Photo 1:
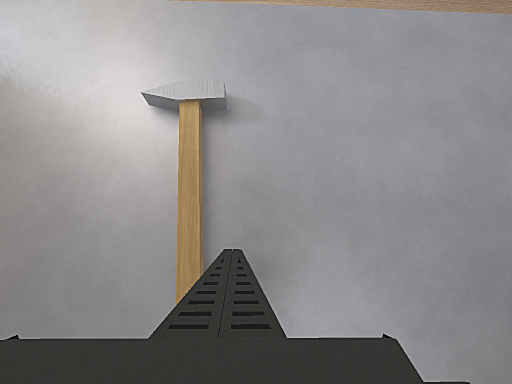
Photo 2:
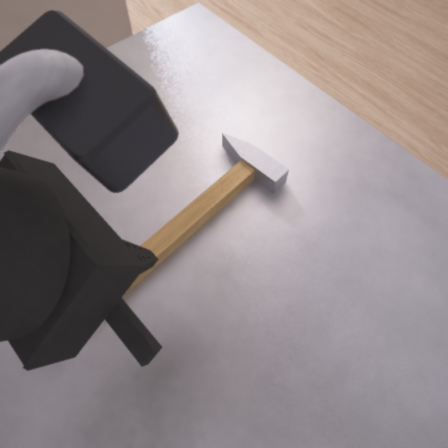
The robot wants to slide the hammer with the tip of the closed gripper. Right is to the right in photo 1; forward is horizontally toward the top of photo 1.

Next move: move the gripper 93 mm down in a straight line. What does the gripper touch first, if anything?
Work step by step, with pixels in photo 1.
Path of the gripper's tip: [232, 255] to [240, 257]
Height above the table: 88 mm to -5 mm
After 87 mm, a finger hits the table at [236, 260].
Answer: The table
